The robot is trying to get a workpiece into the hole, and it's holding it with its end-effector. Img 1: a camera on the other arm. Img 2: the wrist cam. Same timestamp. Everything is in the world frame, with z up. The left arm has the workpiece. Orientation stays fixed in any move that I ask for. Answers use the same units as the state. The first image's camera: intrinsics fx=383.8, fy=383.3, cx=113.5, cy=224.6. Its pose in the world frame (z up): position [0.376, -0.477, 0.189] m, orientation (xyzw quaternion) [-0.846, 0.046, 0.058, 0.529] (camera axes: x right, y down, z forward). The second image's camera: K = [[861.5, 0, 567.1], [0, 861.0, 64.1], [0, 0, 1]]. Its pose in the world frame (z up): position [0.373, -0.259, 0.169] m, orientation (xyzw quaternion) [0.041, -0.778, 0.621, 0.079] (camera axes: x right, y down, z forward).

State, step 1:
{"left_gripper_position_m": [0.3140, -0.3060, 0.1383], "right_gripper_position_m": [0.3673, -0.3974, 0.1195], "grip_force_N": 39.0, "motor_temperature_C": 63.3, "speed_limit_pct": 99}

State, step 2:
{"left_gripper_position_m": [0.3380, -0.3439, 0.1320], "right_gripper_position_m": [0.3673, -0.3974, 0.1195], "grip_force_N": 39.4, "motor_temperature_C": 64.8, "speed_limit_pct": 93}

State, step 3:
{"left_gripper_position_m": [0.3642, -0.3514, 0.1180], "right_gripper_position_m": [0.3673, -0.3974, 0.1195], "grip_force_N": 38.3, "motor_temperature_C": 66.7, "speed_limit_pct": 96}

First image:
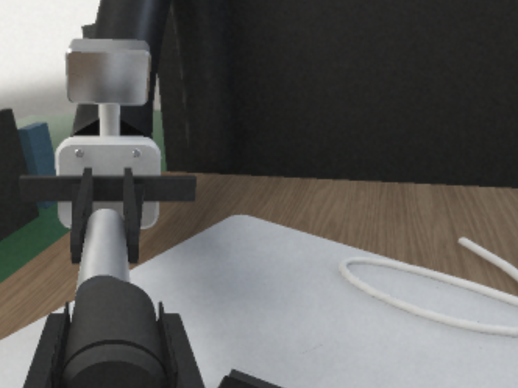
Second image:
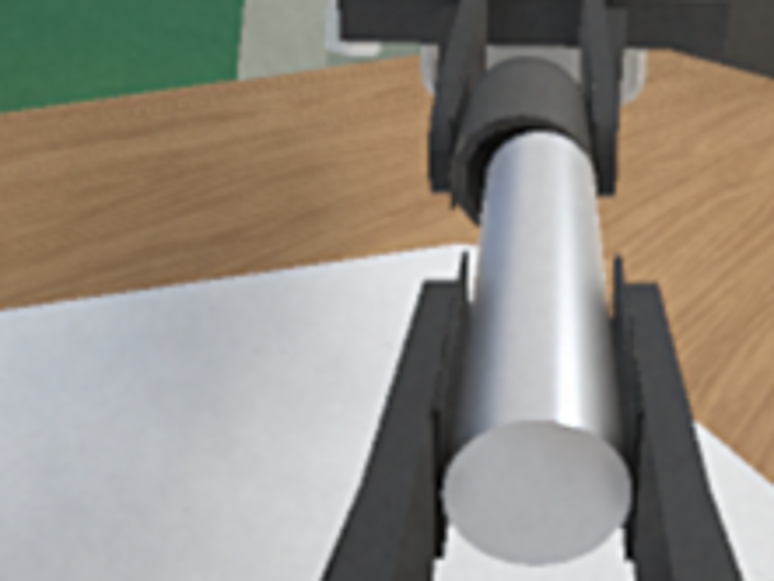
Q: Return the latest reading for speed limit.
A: 96%
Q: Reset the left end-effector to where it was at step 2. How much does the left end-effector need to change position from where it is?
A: [-0.0262, 0.0075, 0.0140]
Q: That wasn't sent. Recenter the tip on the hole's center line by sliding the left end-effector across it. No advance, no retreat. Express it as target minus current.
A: [0.0027, -0.0003, -0.0025]
